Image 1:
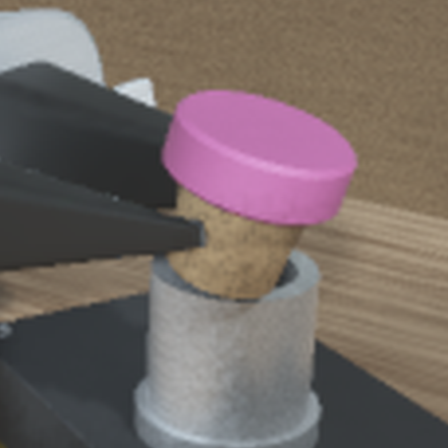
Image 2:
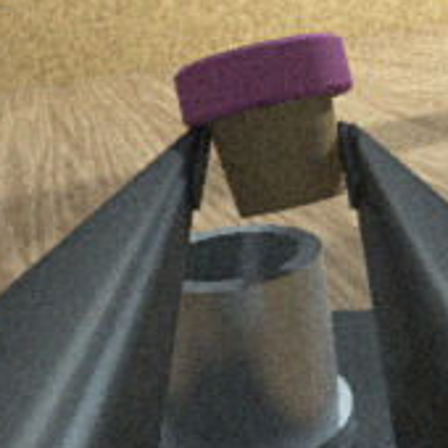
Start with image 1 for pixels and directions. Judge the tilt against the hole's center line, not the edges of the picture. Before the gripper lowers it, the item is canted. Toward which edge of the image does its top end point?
Right
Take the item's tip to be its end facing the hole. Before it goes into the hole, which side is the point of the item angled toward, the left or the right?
It's angled toward the left.
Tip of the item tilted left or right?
Left
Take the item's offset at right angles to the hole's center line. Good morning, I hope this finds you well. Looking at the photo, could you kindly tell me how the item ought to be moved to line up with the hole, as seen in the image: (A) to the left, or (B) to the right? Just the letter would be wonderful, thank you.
B
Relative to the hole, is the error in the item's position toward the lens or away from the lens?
Toward the lens
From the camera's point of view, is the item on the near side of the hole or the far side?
The near side.
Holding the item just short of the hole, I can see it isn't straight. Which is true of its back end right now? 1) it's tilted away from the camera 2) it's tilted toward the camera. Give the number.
2
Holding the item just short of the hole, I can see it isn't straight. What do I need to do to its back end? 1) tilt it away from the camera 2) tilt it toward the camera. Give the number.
1
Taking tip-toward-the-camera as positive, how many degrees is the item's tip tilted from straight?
-4.4 degrees
